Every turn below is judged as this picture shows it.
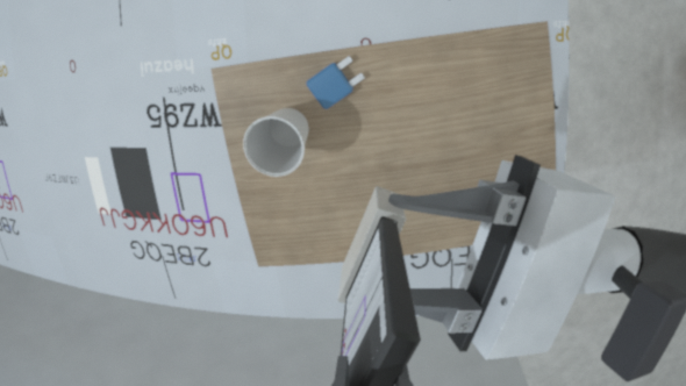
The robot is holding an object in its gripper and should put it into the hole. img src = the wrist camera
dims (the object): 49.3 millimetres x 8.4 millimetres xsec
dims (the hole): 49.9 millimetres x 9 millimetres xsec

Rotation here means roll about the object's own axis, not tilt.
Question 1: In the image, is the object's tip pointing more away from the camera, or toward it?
away

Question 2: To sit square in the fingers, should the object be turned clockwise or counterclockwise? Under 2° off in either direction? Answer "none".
counterclockwise
